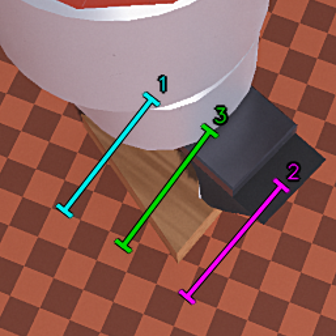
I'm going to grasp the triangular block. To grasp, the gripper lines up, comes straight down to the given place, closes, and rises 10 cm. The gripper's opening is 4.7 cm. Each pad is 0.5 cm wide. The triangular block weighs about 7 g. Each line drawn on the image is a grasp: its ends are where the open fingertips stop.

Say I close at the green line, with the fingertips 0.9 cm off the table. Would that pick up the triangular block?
Yes
